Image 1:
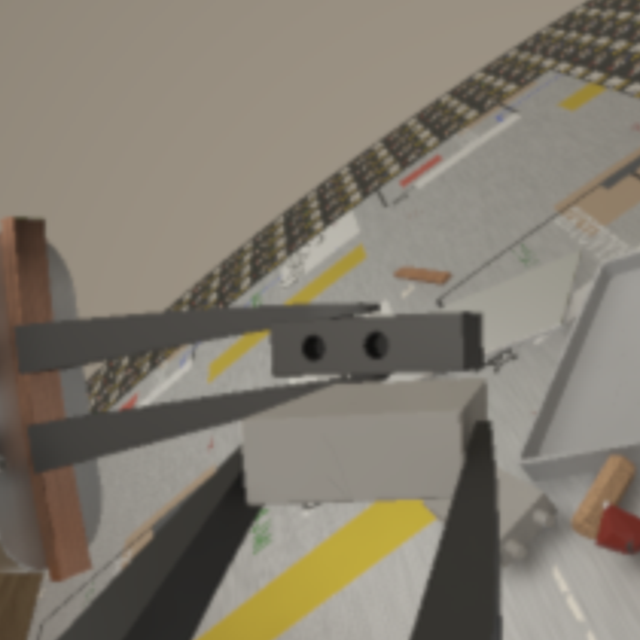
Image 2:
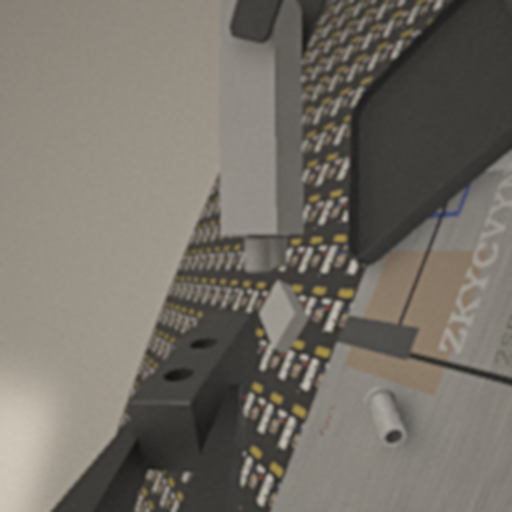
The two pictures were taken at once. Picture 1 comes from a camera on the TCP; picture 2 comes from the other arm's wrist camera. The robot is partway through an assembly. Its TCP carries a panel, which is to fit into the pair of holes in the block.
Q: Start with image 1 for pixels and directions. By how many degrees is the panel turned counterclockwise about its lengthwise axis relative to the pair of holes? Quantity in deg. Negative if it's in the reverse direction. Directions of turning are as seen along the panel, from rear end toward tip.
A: 0.3
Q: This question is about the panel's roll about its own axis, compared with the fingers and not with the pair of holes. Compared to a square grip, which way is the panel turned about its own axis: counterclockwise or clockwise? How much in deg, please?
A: 0.0°
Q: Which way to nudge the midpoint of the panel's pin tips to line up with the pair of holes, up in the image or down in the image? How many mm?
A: 16.0 mm up
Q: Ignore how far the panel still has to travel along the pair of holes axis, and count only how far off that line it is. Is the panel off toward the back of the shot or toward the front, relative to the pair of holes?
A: Toward the front
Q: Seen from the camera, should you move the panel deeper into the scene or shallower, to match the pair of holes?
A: Deeper
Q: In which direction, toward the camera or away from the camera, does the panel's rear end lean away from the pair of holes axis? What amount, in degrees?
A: 12.4° toward
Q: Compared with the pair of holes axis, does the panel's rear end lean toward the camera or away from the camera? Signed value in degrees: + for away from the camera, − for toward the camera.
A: -12.4
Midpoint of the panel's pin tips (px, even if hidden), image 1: (416, 406)
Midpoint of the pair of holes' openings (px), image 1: (344, 346)
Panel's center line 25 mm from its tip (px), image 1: (399, 420)
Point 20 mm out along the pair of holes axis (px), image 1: (305, 350)
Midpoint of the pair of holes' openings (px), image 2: (191, 358)
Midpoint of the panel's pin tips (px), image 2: (267, 269)
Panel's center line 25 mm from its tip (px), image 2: (265, 165)
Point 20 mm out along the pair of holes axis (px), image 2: (177, 270)
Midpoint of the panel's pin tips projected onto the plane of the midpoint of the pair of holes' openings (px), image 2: (272, 320)
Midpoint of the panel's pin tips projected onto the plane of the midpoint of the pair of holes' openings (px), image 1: (436, 400)
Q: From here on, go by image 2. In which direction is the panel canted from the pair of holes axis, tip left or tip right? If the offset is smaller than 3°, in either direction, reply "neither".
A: Left
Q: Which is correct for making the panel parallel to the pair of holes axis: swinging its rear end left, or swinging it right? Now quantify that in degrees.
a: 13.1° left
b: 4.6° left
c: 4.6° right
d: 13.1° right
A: b
